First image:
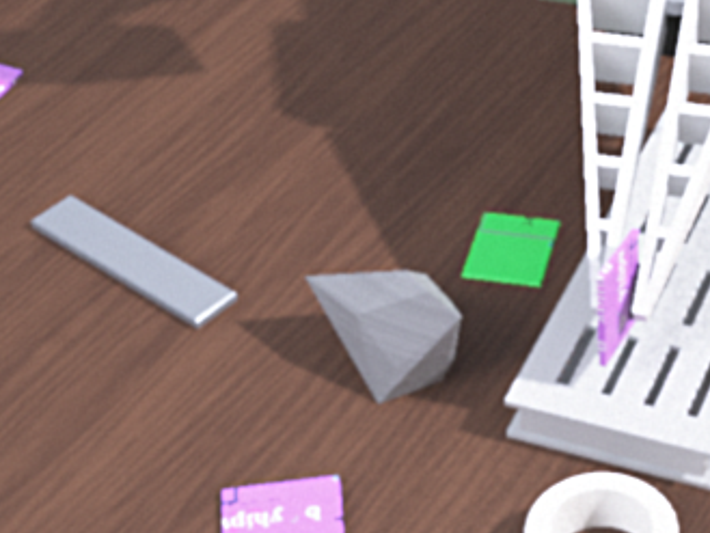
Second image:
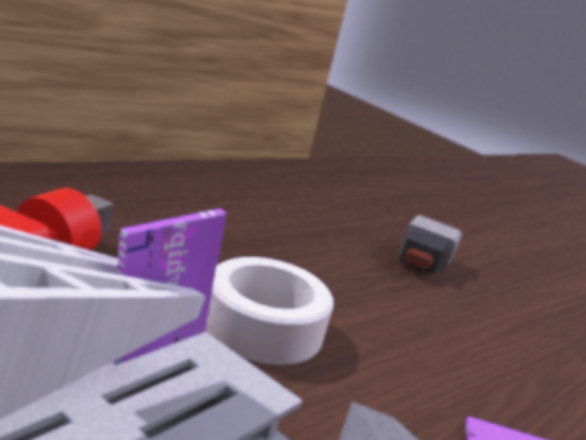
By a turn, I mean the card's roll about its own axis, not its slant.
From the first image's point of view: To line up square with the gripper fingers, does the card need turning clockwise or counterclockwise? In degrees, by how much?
counterclockwise, 13.6 degrees
